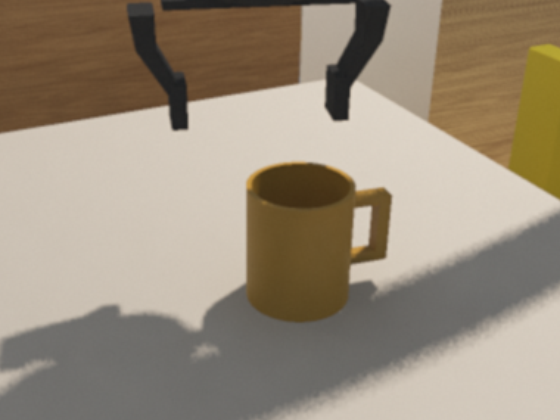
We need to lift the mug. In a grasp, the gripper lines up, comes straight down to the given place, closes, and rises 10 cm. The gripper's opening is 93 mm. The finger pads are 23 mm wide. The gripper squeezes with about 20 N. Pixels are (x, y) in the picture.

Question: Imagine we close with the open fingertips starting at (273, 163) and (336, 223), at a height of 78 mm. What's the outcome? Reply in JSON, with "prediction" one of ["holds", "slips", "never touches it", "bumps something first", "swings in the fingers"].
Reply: {"prediction": "holds"}
